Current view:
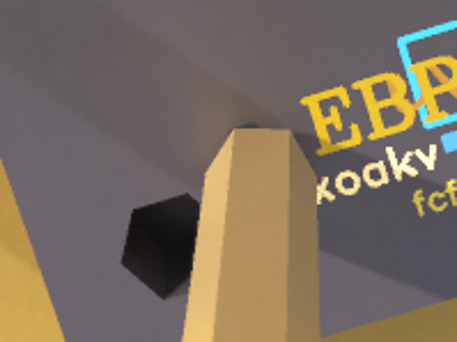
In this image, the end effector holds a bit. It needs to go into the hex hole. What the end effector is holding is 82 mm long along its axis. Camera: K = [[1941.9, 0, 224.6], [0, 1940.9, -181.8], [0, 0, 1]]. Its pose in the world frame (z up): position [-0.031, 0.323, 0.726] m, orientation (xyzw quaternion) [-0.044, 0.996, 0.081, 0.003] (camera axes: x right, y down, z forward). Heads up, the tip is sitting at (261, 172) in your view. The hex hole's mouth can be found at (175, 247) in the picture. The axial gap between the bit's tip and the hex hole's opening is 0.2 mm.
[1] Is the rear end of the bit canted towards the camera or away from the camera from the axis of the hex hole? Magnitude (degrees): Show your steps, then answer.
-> If it were straight, the bit would be seen about 20° from end-on
It's seen about 20° from end-on
Its rear end leans 20 - 20 = 0°
So: 0°

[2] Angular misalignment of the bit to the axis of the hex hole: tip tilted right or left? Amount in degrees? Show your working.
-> Tip at (261, 172)
20 mm back along its center line: (254, 288)
If it were straight, that would be at (263, 285)
The difference has a component of 8.6 px left
At about 16.59 px/mm, that's 8.6 / 16.59 = 0.5 mm
Its rear end leans asin(0.5 / 20) = 1° that way, so its tip points right
So: 1° right

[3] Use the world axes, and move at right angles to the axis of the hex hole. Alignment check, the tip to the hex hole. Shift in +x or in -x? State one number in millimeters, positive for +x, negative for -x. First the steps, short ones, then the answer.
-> Move right ≈ -5.8 mm, along [-1.00, -0.04, 0.00]
Move away from the camera ≈ 5.9 mm, along [-0.04, 1.00, 0.00]
x: -5.8 × -1.0 + 5.9 × -0.04 = 5.6 mm
So: 5.6

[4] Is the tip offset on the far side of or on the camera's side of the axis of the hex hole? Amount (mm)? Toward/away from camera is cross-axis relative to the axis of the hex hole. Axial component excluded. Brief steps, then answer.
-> Tip at (261, 172), hex hole at (175, 247)
Gap along the axis ≈ 0.2 mm
Pushed straight in, it lands at (261, 171)
Its miss has a component of 79.5 px towards the camera
Scale that way ≈ 13.47 px/mm
Offset = 79.5 / 13.47 = 5.9 mm
So: 5.9 mm to the camera's side

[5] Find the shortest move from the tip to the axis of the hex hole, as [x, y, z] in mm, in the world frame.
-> [5.6, 6.2, 0.0]

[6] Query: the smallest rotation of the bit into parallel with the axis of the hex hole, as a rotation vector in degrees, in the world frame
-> [1, -1, 0]

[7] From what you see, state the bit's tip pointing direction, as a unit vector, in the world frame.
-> [-0.03, -0.01, -1.00]

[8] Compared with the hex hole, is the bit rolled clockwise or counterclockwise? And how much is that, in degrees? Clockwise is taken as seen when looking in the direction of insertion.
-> 19° clockwise

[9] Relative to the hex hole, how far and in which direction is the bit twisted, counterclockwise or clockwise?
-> It's twisted 19° clockwise.
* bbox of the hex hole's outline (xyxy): [122, 195, 229, 298]
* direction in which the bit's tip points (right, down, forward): [0.04, -0.17, 0.98]
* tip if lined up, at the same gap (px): (175, 248)
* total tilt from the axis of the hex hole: 2°
